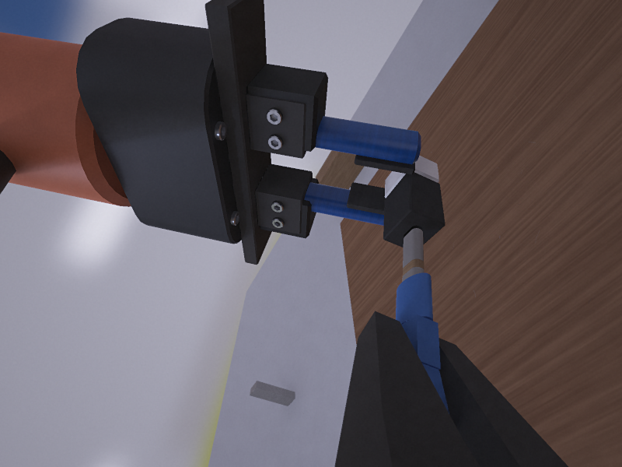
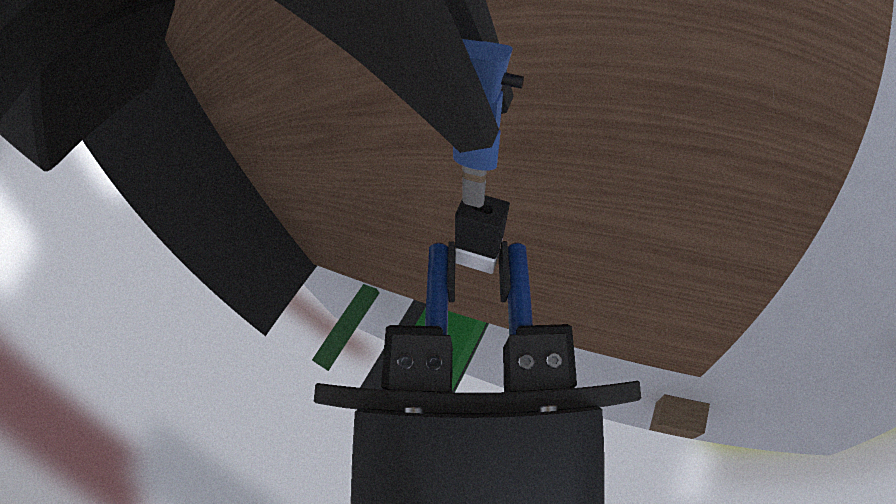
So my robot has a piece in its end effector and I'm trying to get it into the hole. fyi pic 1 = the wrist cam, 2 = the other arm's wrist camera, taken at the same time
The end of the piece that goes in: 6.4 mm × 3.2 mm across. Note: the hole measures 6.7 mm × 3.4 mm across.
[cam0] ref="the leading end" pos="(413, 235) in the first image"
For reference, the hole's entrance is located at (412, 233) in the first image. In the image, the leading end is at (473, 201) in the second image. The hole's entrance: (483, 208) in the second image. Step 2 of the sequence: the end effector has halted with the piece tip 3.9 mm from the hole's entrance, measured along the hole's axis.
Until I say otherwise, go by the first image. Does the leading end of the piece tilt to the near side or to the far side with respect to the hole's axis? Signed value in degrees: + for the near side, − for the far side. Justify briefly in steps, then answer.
If it were straight, the piece would be seen about 48° from end-on
It's seen about 47° from end-on
Its tail end leans 48 - 47 = 1° to the near side, so its leading end points to the far side
=> -1

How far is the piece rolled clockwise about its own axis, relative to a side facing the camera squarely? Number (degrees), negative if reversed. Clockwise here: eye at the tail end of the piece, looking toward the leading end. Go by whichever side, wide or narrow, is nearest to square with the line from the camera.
34

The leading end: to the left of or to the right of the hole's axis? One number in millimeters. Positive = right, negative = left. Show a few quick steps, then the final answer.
Leading end at (413, 235), hole at (412, 233)
Gap along the axis ≈ 3.9 mm
Pushed straight in, it lands at (412, 225)
Its miss has a component of 0.0 px left
Scale that way ≈ 3.74 px/mm
Offset = 0.0 / 3.74 = 0.0 mm
=> 0.0

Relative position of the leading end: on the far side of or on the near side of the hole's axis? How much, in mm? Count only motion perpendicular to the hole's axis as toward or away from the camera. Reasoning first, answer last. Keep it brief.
The first image: leading end at (413, 235), hole at (412, 233)
The second image: leading end at (473, 201), hole at (483, 208)
Let g be the gap along the axis, d the offset away from the first image's camera, and s the offset to the right in the first image
s ≈ 0.0 mm
In the first image it looks 0.6 mm out along the axis: 0.74 g + 0.67 d = 0.6
In the second image it looks -3.0 mm across the axis (right is positive): 0.92 d - 0.4 s = -3.0
Solving: g = 3.8 mm, d = -3.3 mm
=> near side, 3.3 mm

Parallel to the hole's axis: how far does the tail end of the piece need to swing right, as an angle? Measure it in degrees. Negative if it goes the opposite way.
2

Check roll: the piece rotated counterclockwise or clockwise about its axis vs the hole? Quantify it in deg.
0°
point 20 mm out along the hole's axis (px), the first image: (415, 293)
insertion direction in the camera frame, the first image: [0.17, -0.74, 0.65]
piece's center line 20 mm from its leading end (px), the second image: (475, 150)
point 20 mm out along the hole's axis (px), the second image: (487, 157)
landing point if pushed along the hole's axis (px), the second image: (472, 210)
